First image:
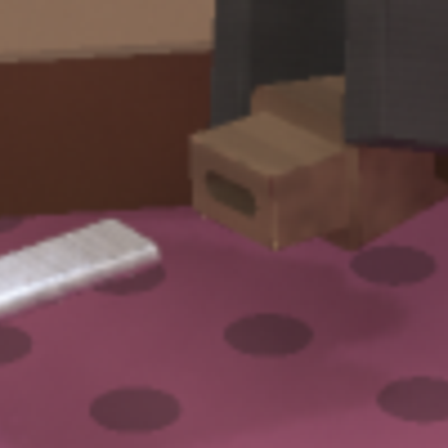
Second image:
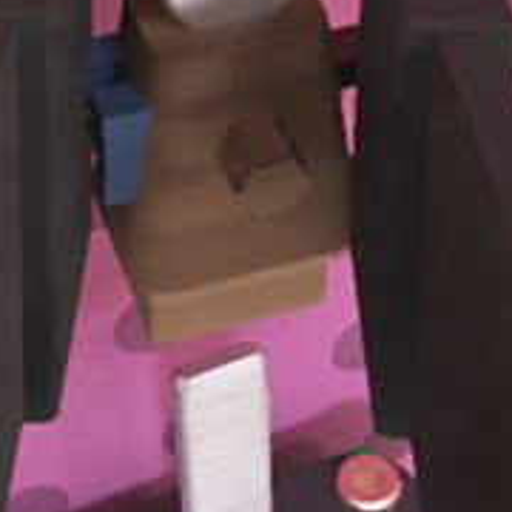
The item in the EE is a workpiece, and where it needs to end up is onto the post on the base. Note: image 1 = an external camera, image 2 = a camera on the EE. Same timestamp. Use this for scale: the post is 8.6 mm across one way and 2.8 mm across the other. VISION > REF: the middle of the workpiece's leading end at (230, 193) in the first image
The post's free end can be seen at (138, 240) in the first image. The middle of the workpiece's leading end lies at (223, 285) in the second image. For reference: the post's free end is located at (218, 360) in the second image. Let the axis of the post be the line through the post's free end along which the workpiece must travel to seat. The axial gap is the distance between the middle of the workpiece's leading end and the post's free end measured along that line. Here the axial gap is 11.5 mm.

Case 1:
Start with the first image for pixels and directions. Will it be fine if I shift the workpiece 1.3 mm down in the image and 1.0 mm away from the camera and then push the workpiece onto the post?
Not yet. Tilt the workpiece's tail end 2° away from the camera, pivoting on its leading end. Turn it 5° counterclockwise, as seen from its tail end. Then make that move, and push it straight on.
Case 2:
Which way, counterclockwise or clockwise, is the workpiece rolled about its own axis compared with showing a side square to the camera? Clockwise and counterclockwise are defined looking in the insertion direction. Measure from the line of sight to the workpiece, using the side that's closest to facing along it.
counterclockwise
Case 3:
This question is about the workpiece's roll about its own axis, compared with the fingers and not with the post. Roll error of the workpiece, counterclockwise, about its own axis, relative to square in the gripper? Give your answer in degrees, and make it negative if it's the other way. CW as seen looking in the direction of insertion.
20
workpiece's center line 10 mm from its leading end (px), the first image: (310, 167)
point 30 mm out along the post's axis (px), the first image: (371, 157)
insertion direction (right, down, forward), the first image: [-0.78, 0.29, -0.56]
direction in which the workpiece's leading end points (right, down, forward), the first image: [-0.80, 0.28, -0.53]
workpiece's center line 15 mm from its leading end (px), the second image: (224, 149)
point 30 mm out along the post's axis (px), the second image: (203, 102)
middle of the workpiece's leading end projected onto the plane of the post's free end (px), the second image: (228, 375)
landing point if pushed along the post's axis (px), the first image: (138, 226)
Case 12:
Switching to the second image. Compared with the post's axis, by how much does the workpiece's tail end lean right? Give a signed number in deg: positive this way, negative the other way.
2
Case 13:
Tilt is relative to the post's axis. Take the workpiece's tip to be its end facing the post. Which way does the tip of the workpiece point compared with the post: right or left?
Left
